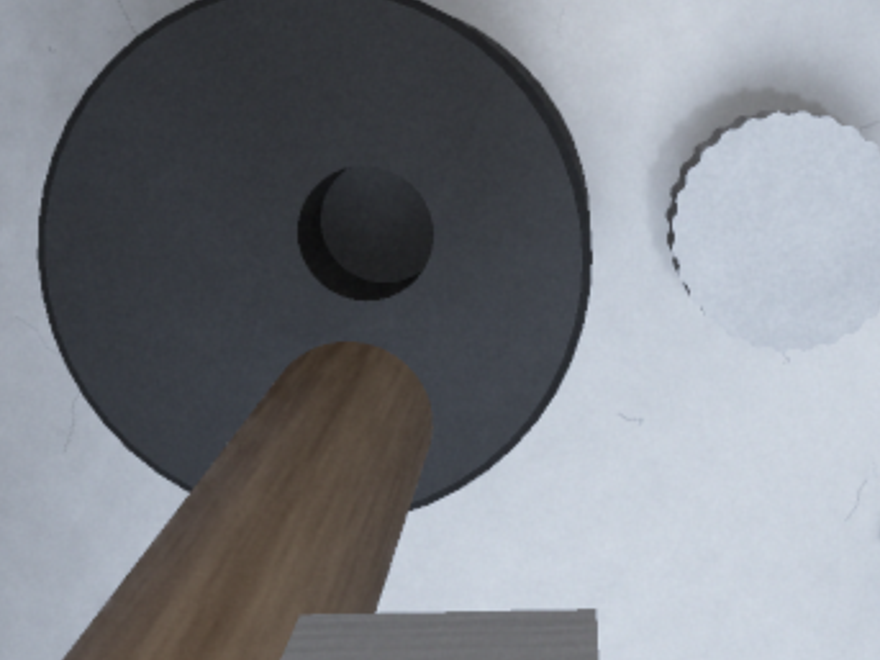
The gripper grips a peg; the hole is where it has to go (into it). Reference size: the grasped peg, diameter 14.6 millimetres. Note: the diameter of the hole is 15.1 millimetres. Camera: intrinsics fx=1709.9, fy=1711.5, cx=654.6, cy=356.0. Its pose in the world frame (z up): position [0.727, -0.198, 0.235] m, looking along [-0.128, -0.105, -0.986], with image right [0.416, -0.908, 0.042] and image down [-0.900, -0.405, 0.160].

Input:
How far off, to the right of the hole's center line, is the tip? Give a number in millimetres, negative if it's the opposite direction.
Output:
3.6
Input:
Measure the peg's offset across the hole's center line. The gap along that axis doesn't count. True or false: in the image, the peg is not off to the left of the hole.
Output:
True
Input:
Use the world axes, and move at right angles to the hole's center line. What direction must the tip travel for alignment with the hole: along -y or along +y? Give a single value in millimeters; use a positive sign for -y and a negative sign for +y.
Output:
-8.6
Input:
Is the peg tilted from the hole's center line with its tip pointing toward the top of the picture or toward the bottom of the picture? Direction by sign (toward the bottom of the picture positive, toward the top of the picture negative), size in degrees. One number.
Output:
-3
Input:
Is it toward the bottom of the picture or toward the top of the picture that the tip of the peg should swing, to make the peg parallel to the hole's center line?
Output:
Down
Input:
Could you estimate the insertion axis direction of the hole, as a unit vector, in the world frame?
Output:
[0.00, 0.00, -1.00]
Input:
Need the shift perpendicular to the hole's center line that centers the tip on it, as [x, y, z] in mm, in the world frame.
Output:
[10.1, 8.6, 0.0]
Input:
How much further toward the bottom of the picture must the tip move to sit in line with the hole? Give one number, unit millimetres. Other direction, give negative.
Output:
-12.8
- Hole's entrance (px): [365, 233]
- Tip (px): [349, 422]
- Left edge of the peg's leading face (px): [266, 423]
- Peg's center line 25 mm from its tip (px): [305, 507]
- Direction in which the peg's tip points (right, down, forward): [-0.04, -0.21, 0.98]
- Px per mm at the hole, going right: 9.0
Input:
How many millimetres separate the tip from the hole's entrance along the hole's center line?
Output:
Unclear when looking along the axis: about 34 to 55 mm. A side view would settle it.
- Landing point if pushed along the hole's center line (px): [400, 347]
